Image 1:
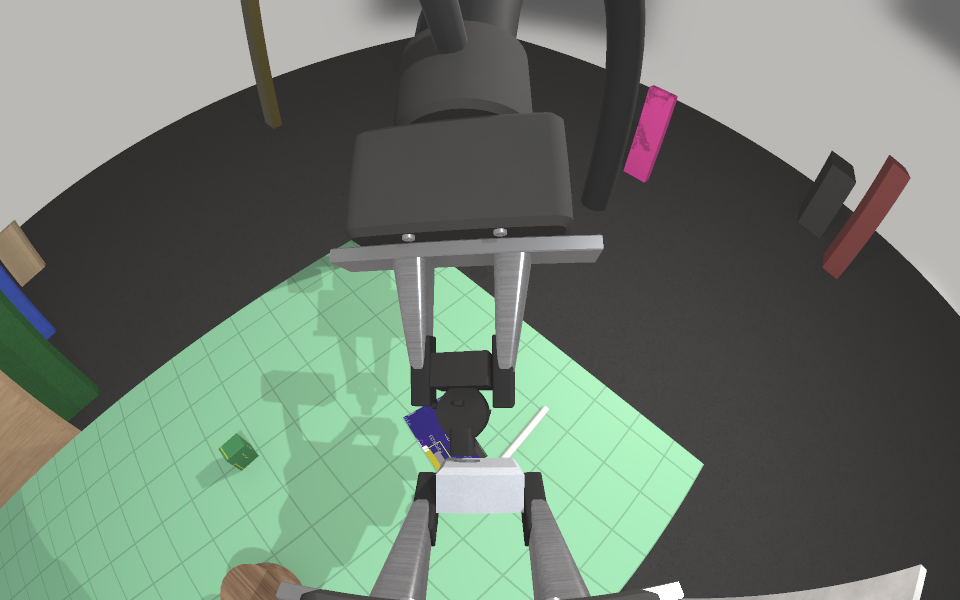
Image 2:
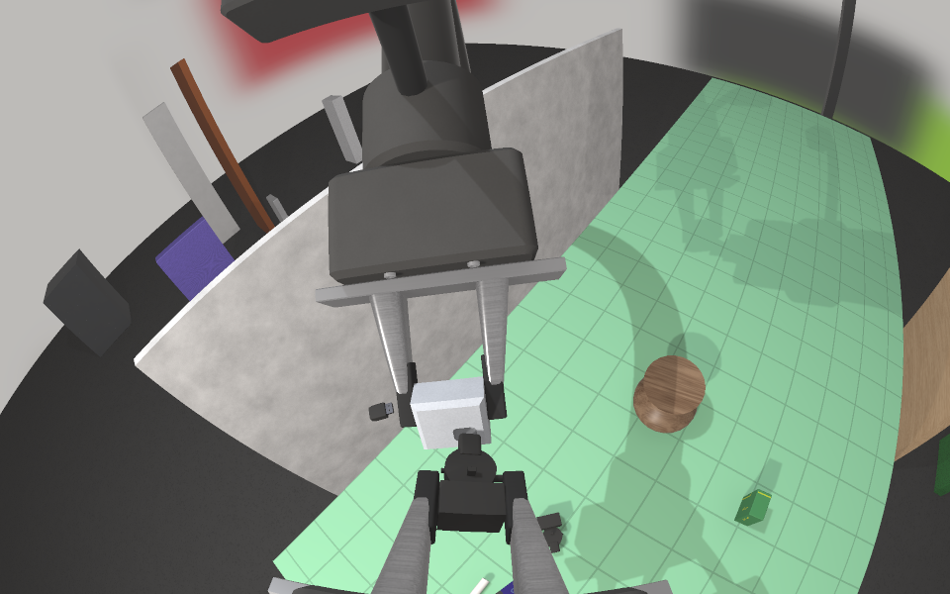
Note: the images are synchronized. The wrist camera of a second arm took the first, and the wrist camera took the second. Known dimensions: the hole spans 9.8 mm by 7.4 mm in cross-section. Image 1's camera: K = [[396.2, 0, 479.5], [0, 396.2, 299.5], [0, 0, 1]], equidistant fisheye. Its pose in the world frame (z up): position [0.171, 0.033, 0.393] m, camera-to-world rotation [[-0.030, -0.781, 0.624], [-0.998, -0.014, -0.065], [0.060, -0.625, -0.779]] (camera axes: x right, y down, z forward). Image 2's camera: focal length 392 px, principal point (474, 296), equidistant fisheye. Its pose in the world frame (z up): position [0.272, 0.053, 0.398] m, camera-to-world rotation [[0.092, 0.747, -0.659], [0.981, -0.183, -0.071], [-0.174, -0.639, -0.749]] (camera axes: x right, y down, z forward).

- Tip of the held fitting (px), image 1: (462, 455)
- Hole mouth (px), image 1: (466, 460)
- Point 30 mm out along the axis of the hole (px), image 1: (466, 382)
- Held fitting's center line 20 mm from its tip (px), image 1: (463, 404)
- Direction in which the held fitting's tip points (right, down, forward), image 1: [0.00, 0.94, -0.35]
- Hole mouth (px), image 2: (465, 434)
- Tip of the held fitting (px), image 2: (469, 438)
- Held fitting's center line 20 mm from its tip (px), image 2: (469, 478)
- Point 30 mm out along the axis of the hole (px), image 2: (464, 491)
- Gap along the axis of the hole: 1.9 mm
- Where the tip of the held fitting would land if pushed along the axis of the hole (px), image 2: (469, 435)
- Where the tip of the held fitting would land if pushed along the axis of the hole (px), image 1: (462, 460)
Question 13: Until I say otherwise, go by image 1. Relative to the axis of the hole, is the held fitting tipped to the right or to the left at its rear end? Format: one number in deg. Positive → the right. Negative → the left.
1
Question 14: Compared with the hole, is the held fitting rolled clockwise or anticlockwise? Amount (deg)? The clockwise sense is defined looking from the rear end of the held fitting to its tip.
15° clockwise
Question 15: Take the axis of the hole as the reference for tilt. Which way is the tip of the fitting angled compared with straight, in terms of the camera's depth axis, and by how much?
Toward the camera, 7°
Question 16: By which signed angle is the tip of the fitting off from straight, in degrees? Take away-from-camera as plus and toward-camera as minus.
-7°
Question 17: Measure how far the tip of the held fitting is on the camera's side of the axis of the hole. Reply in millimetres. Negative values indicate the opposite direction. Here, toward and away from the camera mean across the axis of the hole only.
-0.9
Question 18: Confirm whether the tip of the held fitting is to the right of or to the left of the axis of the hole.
Left
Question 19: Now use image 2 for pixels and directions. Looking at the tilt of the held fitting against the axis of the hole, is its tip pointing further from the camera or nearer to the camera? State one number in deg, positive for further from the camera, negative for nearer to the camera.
-7
